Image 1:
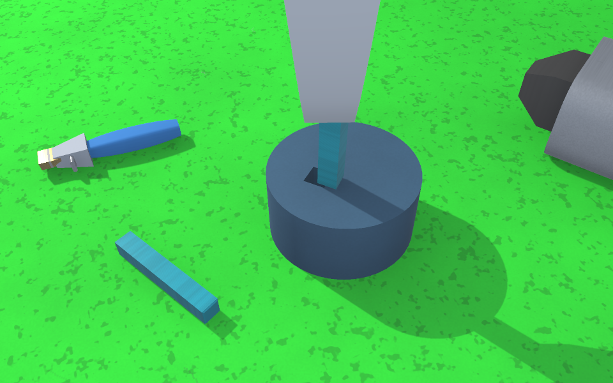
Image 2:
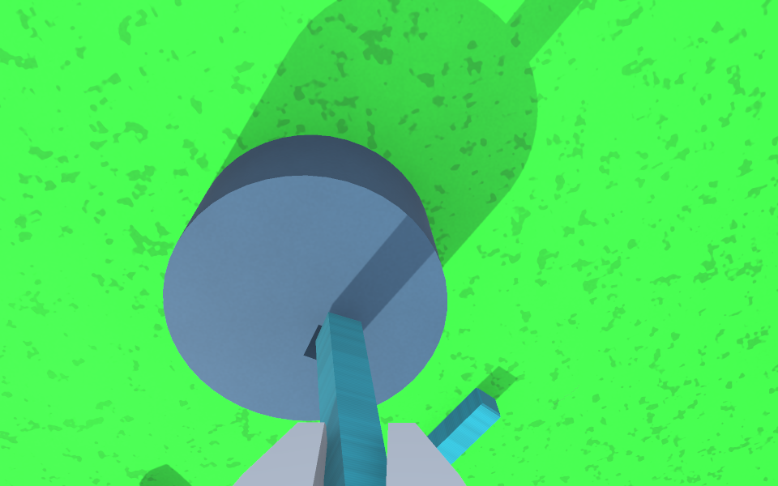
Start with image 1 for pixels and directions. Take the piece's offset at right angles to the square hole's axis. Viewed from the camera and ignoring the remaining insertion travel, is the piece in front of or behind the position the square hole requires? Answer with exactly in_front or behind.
in_front

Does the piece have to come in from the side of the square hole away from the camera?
No

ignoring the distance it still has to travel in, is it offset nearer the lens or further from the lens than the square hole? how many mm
nearer the lens, 2.0 mm

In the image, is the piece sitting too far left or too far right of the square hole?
Right

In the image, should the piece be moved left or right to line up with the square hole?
Left

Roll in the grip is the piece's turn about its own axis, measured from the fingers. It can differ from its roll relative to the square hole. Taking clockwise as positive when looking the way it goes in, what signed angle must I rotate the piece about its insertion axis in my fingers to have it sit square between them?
-24°

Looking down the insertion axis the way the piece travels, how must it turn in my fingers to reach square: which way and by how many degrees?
Counterclockwise, 24 degrees

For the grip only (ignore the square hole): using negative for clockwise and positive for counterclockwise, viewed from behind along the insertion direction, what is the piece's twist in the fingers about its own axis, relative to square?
-24°

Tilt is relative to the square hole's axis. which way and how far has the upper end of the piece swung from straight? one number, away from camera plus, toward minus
-5°
